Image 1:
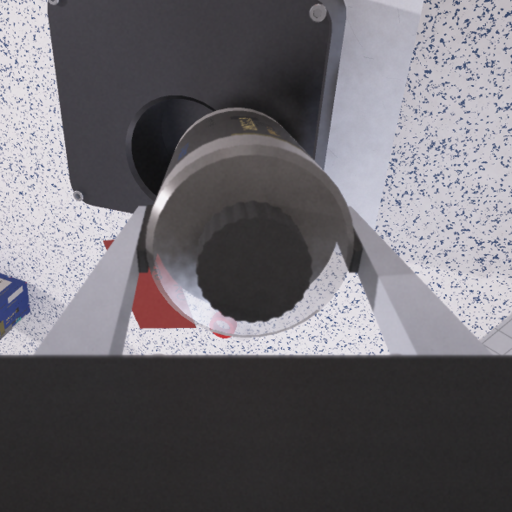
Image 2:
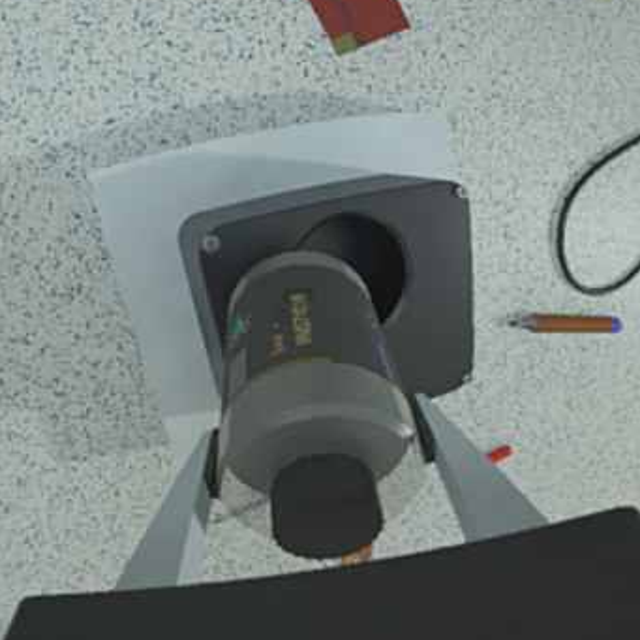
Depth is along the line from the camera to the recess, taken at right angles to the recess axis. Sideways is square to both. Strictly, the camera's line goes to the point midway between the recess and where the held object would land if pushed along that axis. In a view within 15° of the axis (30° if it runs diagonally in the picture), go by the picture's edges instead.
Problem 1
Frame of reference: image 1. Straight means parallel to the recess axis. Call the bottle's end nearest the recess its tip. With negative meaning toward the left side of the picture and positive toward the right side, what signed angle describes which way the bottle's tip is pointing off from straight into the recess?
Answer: -19°
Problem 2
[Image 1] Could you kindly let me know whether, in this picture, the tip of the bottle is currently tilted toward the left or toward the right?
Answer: The tip is tilted toward the left.
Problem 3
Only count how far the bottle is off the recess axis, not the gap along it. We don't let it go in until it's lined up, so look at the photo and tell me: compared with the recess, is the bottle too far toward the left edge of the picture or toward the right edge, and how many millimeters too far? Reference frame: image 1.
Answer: Toward the right edge, 28.3 mm
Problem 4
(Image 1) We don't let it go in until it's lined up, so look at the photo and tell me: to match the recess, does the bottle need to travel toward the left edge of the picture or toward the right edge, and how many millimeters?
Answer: Toward the left edge, 28.3 mm
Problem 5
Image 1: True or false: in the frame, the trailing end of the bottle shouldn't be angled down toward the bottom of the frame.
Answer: False
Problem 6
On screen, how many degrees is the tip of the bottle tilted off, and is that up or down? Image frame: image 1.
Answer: 10°, down
